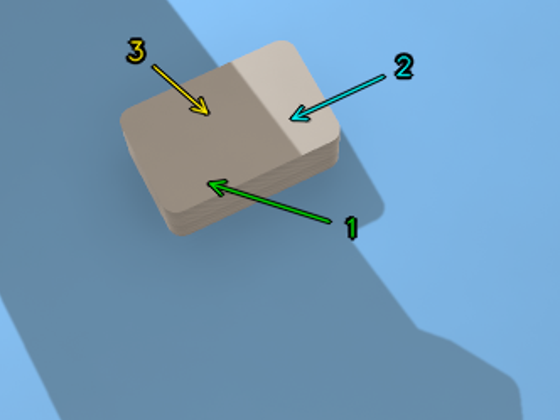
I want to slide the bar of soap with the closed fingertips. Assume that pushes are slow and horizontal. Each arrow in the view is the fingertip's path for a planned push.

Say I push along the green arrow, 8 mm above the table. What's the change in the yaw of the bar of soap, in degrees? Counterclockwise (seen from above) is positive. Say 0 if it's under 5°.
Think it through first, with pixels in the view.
The push goes from (329, 221) to (210, 183).
In the view, it goes mostly left.
The center of mass is at (231, 138). Projected to the push's height, it's at (232, 144).
The push's line passes below the center of mass.
Pushing left, below the center of mass, turns it clockwise.
Answer: -27
